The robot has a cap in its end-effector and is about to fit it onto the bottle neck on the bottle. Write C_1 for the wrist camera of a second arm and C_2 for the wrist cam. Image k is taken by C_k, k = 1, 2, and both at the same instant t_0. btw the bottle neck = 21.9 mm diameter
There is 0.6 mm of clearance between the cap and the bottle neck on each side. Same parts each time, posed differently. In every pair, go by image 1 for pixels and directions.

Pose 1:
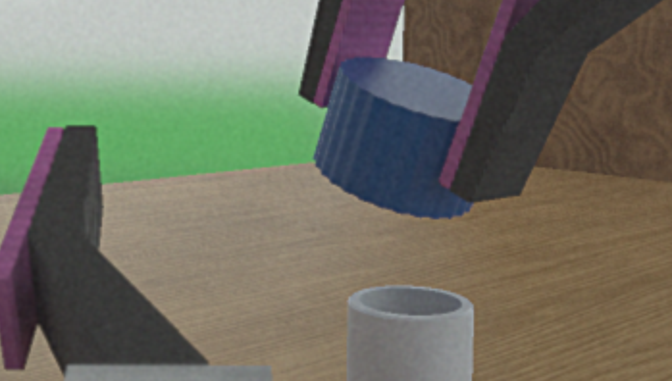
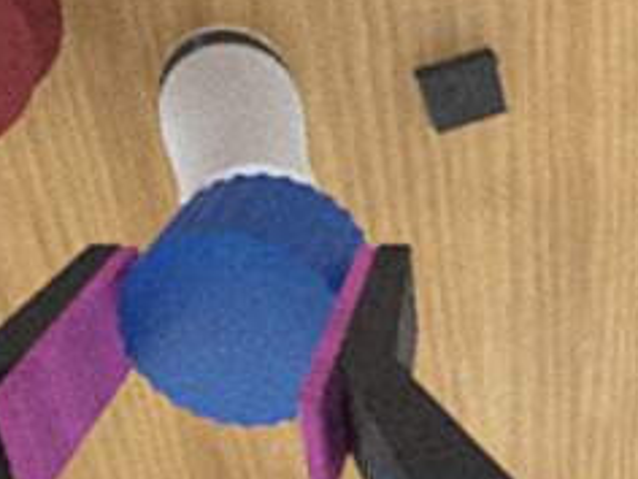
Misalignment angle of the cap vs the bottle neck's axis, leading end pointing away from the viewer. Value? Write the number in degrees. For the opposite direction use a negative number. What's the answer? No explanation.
14
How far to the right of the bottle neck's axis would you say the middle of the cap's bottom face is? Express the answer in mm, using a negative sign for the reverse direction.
-3.5
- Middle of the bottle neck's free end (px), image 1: [410, 300]
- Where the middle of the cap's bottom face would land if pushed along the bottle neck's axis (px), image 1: [390, 304]
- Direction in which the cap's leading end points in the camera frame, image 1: [-0.23, 0.91, 0.35]

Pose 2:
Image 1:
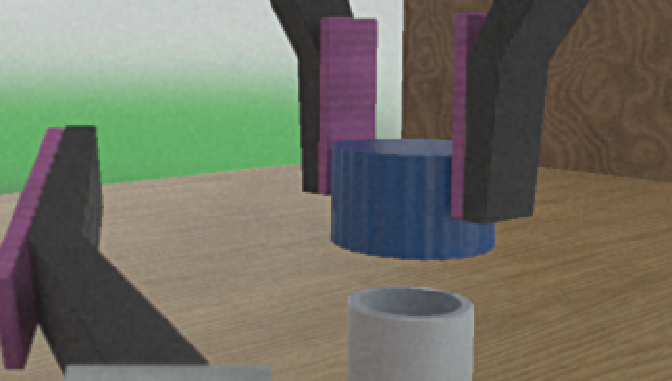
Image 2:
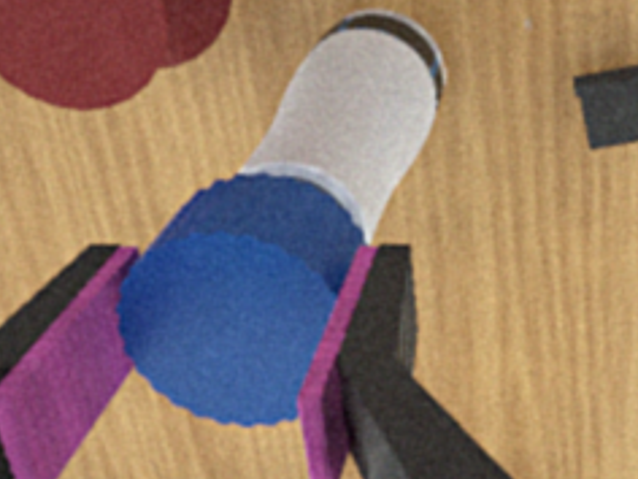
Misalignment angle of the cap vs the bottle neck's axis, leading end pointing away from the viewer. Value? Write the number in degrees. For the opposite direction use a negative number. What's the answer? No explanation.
0
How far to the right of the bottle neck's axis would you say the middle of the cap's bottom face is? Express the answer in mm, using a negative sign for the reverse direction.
0.0
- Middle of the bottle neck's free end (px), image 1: [410, 300]
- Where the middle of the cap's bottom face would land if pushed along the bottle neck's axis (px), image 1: [410, 300]
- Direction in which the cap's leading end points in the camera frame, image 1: [-0.01, 1.00, 0.08]

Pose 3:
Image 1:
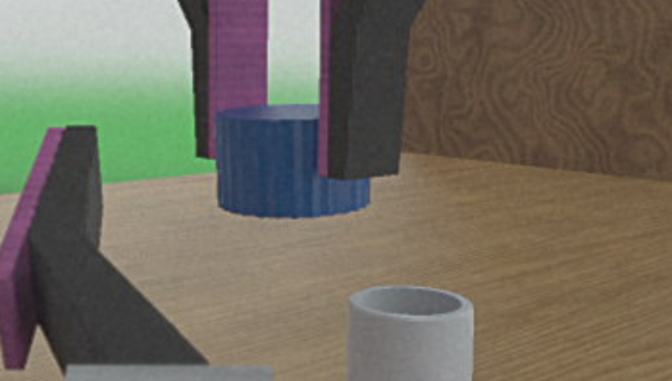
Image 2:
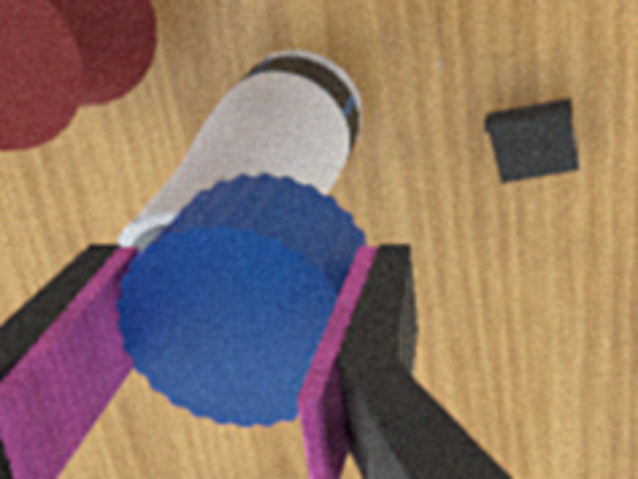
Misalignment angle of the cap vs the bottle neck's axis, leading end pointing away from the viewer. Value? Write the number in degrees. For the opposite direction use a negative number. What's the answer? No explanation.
2
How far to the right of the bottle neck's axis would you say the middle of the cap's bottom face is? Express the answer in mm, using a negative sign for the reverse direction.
-21.2
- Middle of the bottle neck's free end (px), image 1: [410, 300]
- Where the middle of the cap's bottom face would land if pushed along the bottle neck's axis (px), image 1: [292, 287]
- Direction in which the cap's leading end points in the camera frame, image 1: [0.03, 0.99, 0.12]

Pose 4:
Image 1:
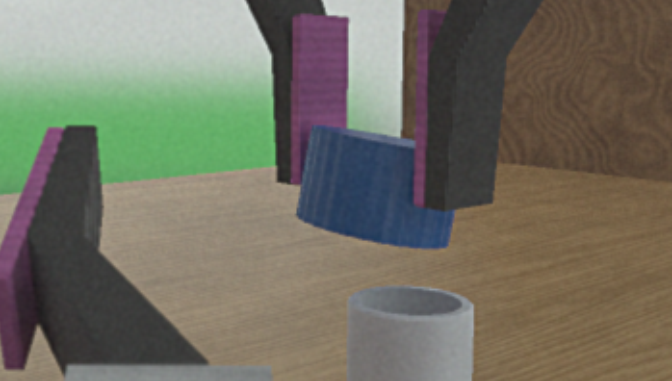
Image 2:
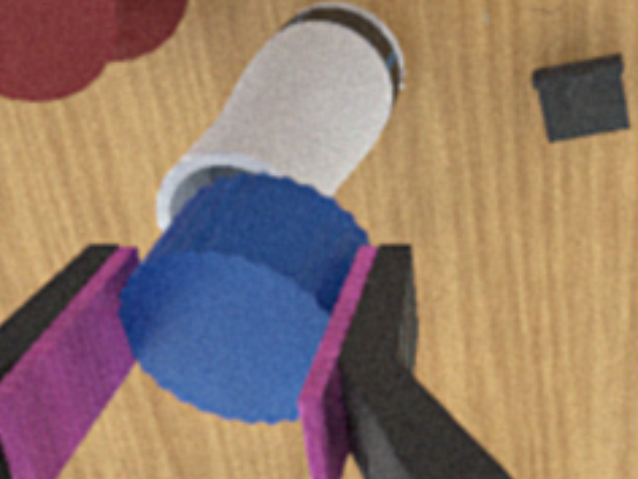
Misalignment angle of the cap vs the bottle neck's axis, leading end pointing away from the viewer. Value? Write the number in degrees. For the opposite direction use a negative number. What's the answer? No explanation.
-3
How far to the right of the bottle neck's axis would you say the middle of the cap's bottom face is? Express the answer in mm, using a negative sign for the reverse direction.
-7.2
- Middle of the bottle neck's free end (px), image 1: [410, 300]
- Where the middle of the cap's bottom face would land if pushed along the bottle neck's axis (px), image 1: [370, 289]
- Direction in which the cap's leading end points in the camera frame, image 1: [-0.18, 0.98, 0.06]

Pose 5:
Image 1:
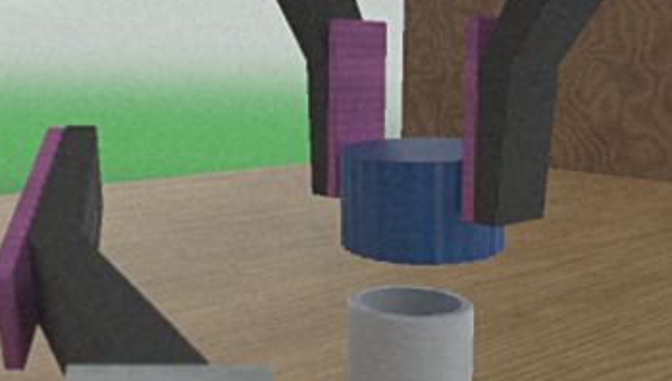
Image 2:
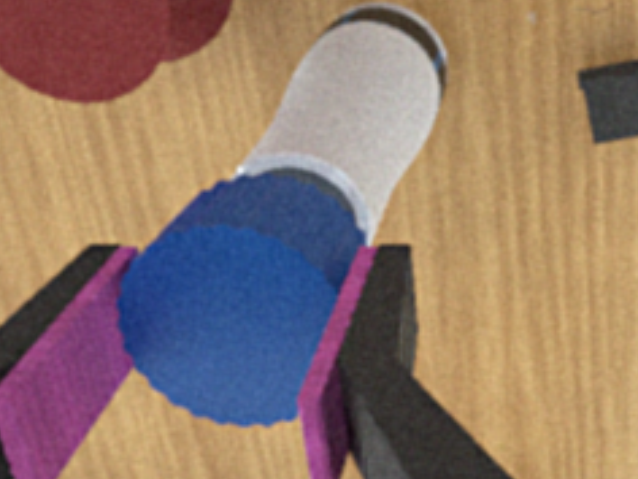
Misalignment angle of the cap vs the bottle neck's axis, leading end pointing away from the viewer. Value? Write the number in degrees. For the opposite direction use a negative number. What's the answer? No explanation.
3
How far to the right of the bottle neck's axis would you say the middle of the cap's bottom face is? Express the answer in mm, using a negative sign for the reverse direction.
1.8
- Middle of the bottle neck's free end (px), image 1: [410, 300]
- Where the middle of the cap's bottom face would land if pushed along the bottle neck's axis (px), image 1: [420, 299]
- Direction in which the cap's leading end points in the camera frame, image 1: [0.03, 0.99, 0.12]
